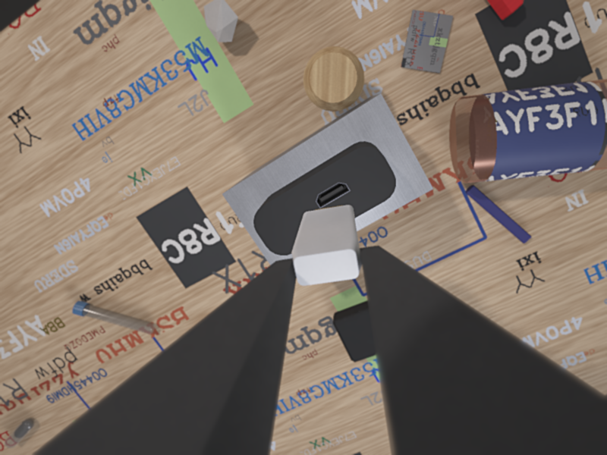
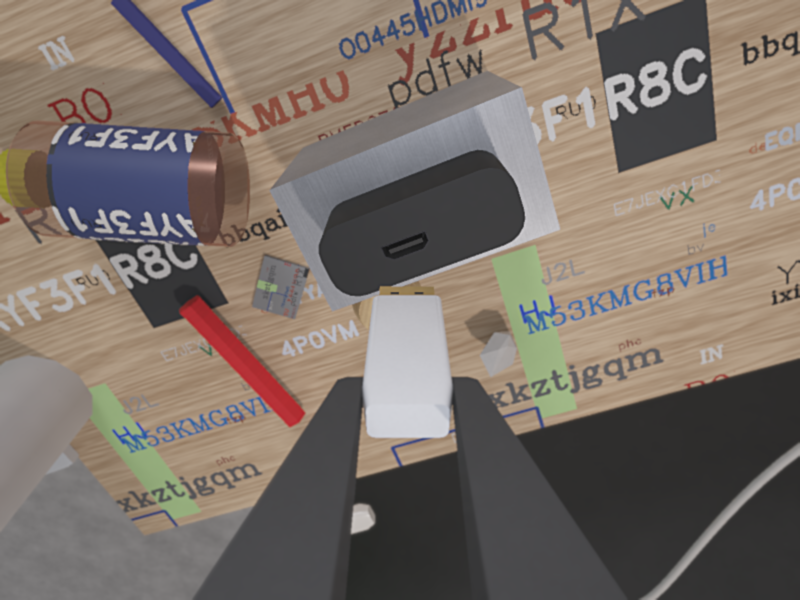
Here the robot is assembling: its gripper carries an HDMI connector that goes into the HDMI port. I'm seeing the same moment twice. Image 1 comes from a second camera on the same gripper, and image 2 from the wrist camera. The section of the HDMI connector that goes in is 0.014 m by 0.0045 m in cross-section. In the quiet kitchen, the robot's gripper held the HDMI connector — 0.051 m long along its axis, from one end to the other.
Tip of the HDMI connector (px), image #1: (329, 213)

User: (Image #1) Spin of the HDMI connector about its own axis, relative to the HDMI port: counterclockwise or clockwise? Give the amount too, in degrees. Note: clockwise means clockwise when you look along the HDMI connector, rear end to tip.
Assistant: 21 degrees clockwise

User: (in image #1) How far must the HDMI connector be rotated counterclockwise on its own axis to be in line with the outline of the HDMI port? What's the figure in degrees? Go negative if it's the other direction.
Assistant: 21
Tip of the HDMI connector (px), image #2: (406, 293)
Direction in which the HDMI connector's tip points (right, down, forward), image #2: [0.00, -0.46, 0.89]
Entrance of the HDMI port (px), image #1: (331, 194)
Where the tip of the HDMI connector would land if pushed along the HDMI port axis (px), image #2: (405, 247)

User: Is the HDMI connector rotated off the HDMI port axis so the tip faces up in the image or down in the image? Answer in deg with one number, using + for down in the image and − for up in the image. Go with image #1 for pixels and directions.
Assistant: 0
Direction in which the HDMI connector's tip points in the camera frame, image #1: [0.07, -0.29, 0.95]

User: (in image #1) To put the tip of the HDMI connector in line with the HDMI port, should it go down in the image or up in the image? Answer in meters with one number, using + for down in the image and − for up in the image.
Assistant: 0.000
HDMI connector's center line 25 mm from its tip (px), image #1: (328, 234)
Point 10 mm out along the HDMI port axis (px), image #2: (406, 259)
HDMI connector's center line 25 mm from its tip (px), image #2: (407, 343)
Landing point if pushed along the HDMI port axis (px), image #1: (332, 193)
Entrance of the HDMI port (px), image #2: (406, 246)

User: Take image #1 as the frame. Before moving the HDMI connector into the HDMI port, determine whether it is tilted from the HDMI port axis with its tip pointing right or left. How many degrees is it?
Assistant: 1 degree left
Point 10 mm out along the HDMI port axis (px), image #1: (331, 199)
